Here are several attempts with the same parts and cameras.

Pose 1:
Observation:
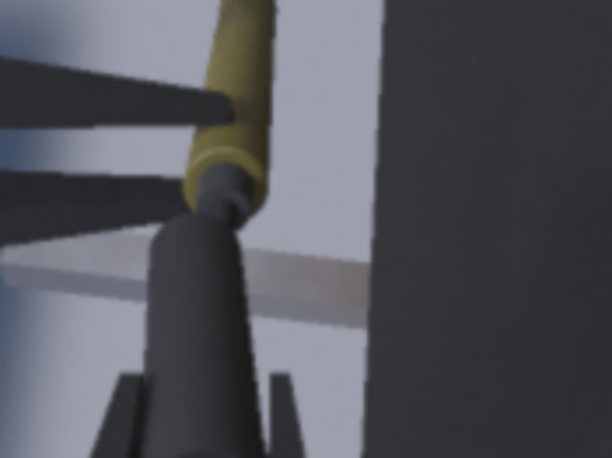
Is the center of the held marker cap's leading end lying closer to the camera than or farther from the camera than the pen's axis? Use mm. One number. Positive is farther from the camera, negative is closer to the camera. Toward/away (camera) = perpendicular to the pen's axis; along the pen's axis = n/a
2.3
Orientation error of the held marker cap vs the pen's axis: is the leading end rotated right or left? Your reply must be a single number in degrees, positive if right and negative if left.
-5
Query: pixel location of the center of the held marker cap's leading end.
(195, 254)

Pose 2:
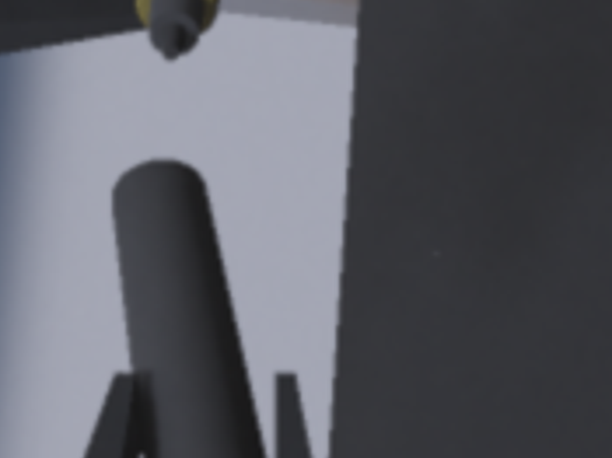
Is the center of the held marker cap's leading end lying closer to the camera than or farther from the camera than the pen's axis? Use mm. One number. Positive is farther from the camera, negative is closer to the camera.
4.8
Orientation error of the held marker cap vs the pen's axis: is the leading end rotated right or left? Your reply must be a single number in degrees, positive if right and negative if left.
-11
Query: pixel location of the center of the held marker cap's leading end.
(159, 195)

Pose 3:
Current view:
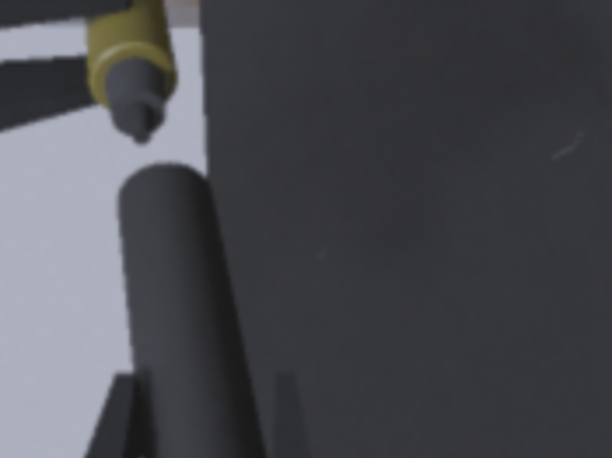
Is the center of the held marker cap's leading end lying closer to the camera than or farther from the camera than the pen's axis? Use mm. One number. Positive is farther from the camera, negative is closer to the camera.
3.8
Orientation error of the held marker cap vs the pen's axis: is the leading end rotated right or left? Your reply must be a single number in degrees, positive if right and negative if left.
0
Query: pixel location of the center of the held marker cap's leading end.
(164, 199)

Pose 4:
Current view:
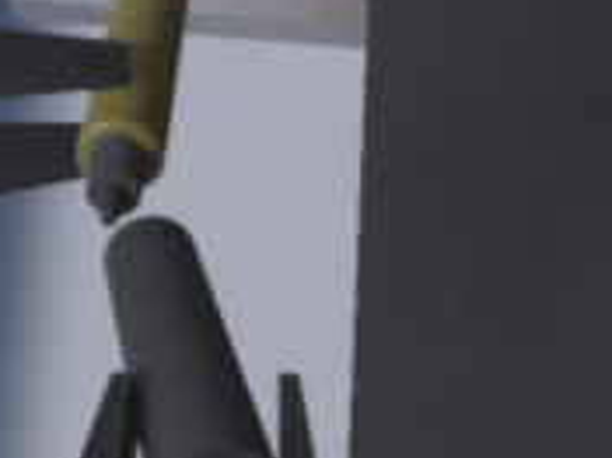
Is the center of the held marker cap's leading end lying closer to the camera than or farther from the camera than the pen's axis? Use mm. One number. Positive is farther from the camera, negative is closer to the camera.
2.5
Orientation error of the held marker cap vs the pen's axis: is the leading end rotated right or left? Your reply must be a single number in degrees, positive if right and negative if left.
-10
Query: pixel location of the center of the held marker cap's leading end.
(150, 257)

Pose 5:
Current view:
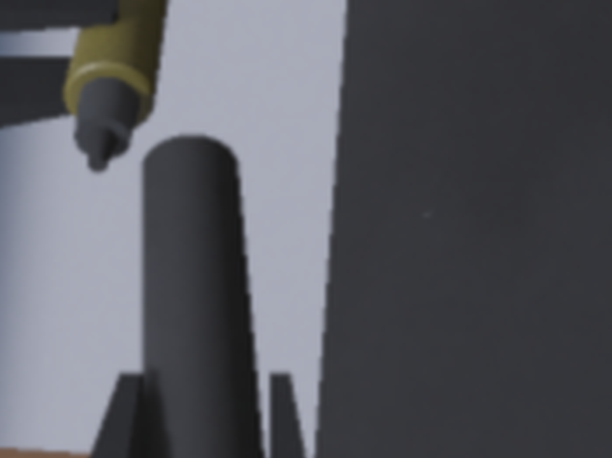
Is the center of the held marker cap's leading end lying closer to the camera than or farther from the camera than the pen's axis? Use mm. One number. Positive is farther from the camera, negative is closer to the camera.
-4.8
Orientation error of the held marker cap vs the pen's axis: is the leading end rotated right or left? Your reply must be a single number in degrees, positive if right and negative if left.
-6
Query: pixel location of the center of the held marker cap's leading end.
(190, 168)

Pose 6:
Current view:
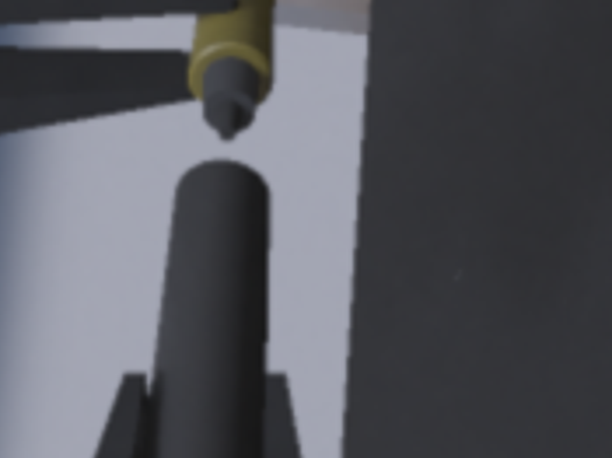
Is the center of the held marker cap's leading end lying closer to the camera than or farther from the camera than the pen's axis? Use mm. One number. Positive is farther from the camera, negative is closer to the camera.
0.0
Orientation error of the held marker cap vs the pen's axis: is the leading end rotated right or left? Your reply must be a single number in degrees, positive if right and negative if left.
0
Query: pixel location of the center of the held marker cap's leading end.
(222, 196)

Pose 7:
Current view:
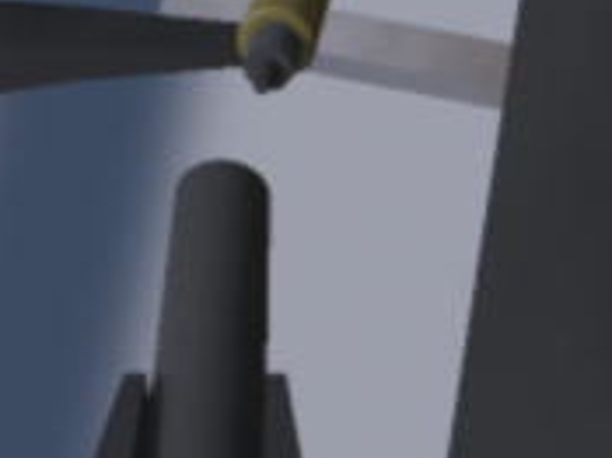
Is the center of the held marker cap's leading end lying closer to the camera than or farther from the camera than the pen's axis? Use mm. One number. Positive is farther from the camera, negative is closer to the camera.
-0.1
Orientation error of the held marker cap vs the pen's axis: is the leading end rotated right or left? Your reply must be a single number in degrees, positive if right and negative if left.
-9
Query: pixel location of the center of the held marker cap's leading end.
(222, 196)

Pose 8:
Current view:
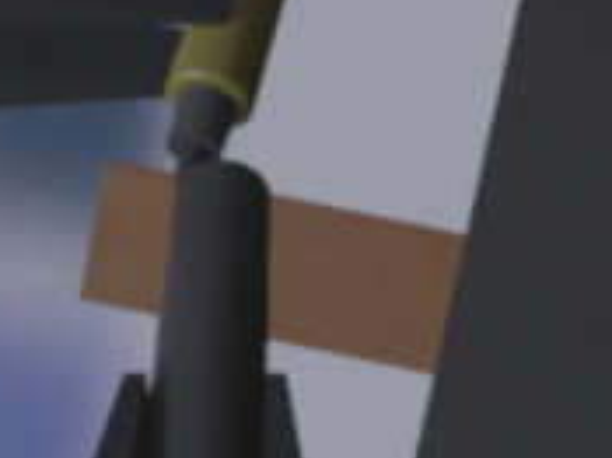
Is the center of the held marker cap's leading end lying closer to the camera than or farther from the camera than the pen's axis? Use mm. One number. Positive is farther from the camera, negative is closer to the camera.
-3.3
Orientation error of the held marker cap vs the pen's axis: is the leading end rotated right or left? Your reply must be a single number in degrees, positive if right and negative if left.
-7
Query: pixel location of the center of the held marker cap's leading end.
(222, 196)
